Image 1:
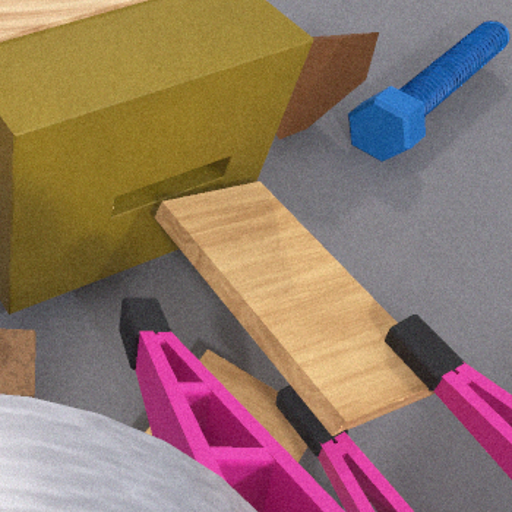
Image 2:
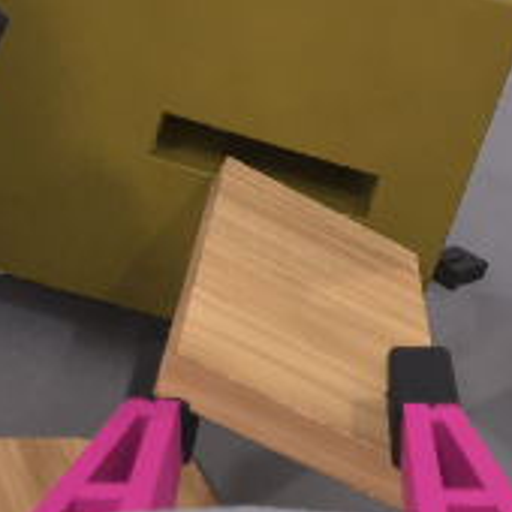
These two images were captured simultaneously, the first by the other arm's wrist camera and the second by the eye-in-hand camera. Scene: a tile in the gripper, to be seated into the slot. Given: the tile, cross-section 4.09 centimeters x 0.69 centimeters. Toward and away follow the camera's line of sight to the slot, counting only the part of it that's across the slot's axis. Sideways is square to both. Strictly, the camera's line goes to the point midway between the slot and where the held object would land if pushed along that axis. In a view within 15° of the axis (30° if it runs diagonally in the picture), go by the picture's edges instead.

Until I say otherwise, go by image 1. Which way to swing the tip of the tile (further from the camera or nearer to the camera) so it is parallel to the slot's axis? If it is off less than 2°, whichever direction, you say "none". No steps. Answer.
none
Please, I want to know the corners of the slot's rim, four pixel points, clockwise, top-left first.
[115, 197], [231, 156], [224, 176], [112, 217]
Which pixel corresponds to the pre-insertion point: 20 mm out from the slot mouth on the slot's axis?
[208, 229]
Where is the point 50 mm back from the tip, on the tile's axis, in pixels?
[309, 312]
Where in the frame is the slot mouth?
[172, 186]
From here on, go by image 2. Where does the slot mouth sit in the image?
[265, 167]
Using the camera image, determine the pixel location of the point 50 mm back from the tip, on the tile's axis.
[310, 331]
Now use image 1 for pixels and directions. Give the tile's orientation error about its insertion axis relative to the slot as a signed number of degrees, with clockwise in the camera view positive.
11°
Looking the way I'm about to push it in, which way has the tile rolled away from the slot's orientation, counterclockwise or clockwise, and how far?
Clockwise, 11°.
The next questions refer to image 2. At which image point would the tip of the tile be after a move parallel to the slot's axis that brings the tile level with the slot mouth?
[314, 211]
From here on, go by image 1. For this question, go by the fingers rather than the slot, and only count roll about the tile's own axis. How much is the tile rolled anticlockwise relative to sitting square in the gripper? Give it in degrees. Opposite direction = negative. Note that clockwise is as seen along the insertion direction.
-28
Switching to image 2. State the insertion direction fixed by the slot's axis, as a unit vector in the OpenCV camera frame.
[0.02, -0.43, 0.90]
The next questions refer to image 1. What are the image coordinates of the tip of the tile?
[208, 198]
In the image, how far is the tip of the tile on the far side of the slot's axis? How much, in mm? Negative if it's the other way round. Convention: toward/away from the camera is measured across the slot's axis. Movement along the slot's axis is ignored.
+12
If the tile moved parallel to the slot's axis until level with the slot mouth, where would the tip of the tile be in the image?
[199, 188]
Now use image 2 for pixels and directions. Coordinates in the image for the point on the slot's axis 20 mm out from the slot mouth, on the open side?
[259, 201]
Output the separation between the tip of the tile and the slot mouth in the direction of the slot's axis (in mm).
5 mm
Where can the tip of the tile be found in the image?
[314, 220]
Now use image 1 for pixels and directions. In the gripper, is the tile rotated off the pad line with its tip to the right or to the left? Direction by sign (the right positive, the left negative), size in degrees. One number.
0
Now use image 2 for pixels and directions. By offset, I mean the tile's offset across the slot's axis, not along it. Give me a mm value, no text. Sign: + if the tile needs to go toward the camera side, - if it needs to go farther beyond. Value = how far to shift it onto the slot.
8
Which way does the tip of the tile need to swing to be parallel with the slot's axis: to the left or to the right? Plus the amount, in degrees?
0°
